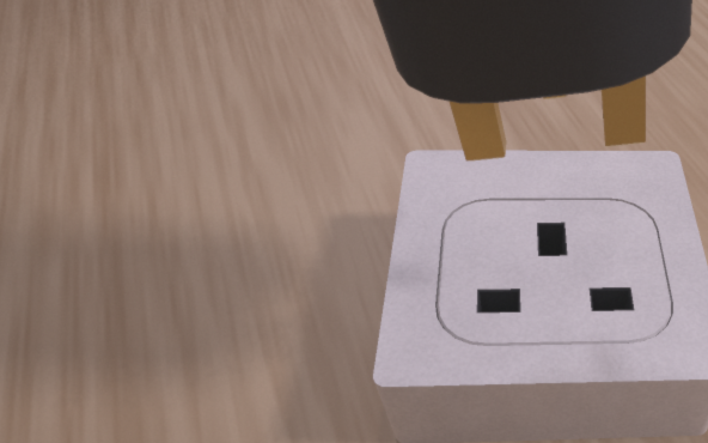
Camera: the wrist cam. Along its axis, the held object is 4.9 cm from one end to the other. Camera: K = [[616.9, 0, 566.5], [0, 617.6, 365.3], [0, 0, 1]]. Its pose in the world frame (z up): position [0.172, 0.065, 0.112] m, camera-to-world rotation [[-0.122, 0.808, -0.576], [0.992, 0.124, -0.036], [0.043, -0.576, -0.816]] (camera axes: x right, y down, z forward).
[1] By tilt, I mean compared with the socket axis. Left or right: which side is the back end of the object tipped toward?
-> Left
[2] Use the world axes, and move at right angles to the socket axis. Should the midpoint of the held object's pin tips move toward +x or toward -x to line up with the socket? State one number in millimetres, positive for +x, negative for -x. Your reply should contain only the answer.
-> 4.9
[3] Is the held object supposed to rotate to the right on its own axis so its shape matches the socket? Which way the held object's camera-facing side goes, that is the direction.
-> Yes
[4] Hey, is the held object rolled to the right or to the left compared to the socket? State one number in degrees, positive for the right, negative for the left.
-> -2
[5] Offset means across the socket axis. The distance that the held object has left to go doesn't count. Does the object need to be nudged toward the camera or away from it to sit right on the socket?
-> Toward it
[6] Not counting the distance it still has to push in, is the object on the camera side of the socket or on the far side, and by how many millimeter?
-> On the far side, 5.0 mm.
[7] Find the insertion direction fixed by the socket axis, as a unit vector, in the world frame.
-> [0.00, 0.00, -1.00]
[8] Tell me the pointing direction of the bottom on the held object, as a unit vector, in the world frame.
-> [-0.02, 0.15, -0.99]
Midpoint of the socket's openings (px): (553, 264)
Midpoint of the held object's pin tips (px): (554, 111)
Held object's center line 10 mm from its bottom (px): (546, 53)
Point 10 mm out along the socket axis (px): (554, 227)
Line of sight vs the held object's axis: 58 degrees
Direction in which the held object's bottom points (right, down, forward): [0.11, 0.57, 0.81]
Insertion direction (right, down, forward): [-0.04, 0.58, 0.82]
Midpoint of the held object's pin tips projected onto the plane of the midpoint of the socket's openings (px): (550, 247)
